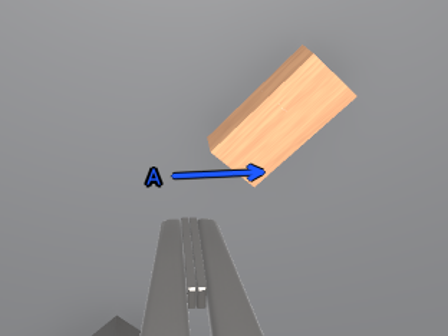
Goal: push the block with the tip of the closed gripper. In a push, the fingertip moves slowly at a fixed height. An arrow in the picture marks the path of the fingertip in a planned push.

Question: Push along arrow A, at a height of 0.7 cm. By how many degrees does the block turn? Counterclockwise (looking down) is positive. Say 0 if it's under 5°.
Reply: 24
